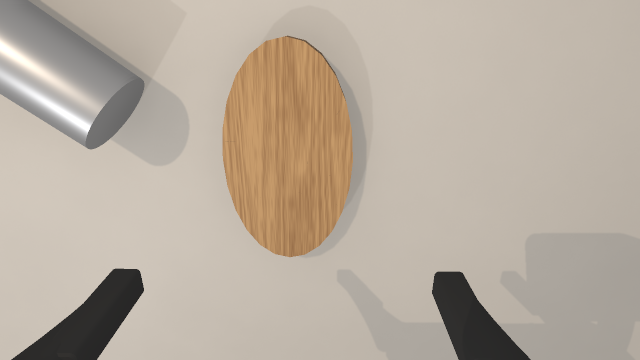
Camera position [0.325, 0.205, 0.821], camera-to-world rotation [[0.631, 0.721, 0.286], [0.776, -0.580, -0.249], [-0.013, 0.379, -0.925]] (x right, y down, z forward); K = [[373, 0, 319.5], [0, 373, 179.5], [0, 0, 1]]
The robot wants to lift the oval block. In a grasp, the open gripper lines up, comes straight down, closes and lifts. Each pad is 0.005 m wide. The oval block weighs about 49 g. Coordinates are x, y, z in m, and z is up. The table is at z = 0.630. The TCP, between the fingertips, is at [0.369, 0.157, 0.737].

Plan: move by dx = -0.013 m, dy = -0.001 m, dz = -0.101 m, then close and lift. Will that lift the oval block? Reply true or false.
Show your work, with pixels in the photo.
Open fingertips: [211, 141] and [365, 142]
Their height above the table: 0.006 m
Way in: clear.
The fingers overlap it by 0.008 m from their tips.
Width at the pads: 0.064 m
Once gripped, the pads press on it about 5° from head-on.
Weight: about 49 g
Center of mass: [289, 155], 0.007 m horizontally from the middle of where it's gripped
The pads can hold that.
Answer: true
